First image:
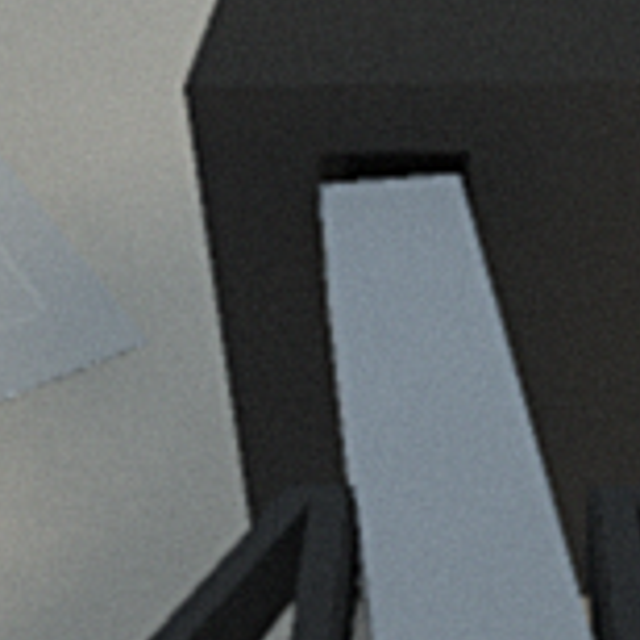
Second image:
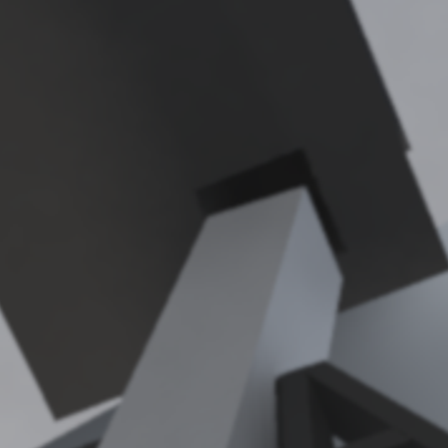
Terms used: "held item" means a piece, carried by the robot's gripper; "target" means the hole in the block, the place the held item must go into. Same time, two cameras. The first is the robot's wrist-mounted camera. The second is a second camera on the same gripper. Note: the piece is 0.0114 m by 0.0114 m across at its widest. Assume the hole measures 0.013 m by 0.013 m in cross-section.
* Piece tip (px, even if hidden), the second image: [275, 246]
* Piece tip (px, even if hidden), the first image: [391, 235]
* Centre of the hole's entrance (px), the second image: [270, 220]
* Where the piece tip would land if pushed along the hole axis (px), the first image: [394, 204]
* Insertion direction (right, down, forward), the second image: [0.02, -0.22, 0.97]
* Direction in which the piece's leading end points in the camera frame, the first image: [-0.17, -0.51, 0.84]
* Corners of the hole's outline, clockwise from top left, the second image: [194, 191], [301, 148], [344, 250], [239, 291]
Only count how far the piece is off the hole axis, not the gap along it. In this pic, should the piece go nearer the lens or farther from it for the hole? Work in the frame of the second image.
Nearer
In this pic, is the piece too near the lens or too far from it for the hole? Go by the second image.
Too far
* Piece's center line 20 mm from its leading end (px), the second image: [247, 334]
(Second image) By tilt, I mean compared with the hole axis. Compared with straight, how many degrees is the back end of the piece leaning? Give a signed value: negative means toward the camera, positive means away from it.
+4.4°
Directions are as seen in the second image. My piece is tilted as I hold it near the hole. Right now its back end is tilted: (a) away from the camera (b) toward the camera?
a
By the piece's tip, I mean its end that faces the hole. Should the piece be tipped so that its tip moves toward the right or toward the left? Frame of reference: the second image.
Its tip should move toward the left.
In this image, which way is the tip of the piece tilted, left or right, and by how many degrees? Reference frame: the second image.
Right, 7.9 degrees
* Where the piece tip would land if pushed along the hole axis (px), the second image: [275, 231]
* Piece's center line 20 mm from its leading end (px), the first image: [420, 385]
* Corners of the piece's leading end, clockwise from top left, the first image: [325, 187], [452, 176], [453, 281], [332, 292]
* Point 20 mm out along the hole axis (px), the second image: [270, 287]
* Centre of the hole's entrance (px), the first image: [395, 217]
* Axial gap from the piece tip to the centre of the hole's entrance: 4.9 mm
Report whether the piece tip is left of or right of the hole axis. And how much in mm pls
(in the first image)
0.2 mm left
